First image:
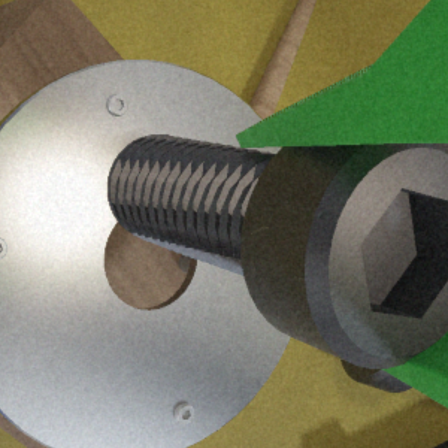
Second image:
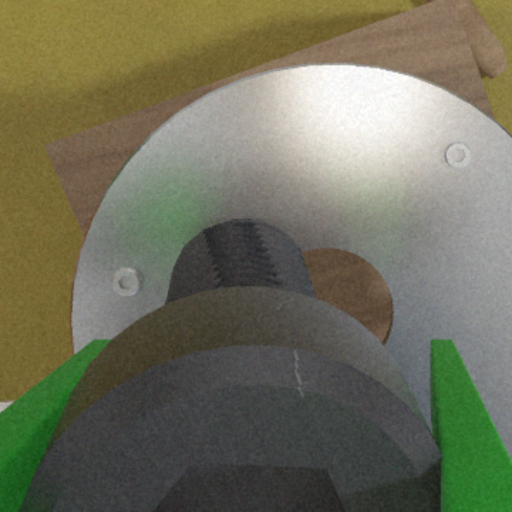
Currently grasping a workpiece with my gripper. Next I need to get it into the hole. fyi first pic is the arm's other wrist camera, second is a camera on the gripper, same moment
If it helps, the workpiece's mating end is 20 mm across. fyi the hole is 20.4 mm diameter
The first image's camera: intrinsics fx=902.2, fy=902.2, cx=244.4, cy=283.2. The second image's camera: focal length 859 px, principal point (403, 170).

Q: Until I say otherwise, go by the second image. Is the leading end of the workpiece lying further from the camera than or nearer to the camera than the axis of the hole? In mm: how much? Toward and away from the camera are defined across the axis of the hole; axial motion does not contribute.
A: Nearer, 4.3 mm
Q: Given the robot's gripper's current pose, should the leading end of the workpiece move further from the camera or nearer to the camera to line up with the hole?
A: Further
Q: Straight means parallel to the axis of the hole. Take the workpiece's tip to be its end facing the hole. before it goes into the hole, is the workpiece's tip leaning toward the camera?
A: yes
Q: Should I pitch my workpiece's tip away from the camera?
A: Yes.
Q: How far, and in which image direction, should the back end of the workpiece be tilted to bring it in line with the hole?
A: 4° to the left
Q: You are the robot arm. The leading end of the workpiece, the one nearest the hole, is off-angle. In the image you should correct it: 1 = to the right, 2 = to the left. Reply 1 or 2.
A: 1
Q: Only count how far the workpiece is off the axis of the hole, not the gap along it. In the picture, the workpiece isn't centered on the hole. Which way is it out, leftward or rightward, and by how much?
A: Leftward, 12.7 mm
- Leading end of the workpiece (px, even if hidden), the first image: (152, 186)
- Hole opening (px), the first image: (152, 257)
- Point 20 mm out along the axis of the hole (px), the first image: (208, 269)
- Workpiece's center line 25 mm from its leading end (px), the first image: (224, 205)
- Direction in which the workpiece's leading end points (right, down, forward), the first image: [-0.56, -0.21, 0.80]
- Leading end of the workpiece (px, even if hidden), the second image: (241, 282)
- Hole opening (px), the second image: (325, 314)
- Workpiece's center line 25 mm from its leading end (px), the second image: (242, 343)
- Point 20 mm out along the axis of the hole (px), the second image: (329, 359)
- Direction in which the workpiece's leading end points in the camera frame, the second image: [-0.19, -0.16, 0.97]
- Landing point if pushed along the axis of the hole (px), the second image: (241, 280)
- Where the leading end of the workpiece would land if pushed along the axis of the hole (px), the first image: (149, 186)
